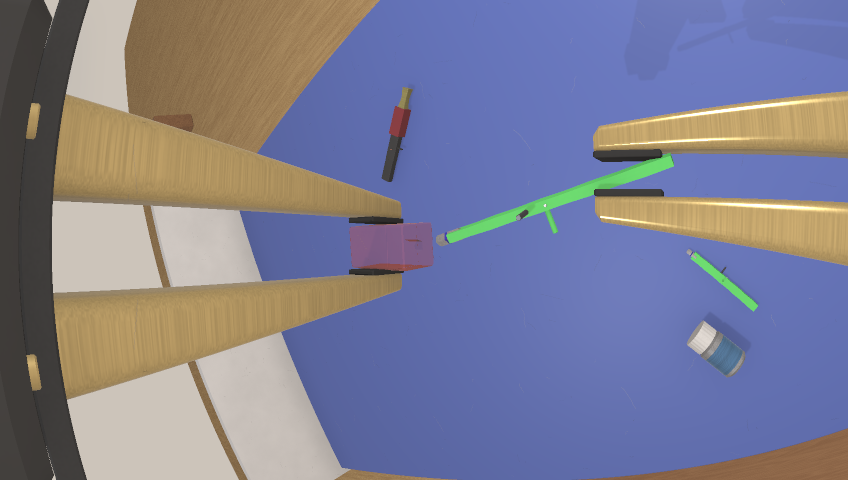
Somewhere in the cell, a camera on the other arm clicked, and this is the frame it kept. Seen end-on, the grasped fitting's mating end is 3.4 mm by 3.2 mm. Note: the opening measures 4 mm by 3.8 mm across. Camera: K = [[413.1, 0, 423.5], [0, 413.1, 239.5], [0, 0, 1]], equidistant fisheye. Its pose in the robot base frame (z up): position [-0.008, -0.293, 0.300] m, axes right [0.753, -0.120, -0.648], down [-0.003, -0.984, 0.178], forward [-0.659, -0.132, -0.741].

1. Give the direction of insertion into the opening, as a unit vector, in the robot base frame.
[-1.00, 0.00, 0.01]

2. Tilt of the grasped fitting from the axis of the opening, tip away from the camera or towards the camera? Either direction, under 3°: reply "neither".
neither

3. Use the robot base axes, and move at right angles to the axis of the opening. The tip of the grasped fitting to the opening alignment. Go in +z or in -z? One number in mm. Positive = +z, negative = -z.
-0.2

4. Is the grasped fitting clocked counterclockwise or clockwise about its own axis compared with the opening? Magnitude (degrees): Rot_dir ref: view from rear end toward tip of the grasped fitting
Can't tell exactly from this view: somewhere between 9° counterclockwise and 41° counterclockwise. I'd look again from closer, or from another side.

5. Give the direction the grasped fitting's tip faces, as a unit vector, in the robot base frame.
[-0.97, -0.25, 0.06]

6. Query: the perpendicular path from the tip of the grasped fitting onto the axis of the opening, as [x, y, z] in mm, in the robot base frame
[0.0, -1.5, -0.2]

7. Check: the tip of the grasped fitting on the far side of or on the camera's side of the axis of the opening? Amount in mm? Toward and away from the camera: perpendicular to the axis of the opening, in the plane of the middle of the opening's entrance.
camera's side, 0.5 mm

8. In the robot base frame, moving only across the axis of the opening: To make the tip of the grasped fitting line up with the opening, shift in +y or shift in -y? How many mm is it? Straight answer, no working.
-y, 1.5 mm
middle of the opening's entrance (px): (418, 245)
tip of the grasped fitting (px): (438, 241)
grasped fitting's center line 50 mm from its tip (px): (605, 182)
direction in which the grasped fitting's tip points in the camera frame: [-0.73, 0.26, 0.63]
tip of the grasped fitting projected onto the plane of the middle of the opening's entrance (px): (417, 241)
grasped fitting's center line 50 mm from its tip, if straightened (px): (614, 240)
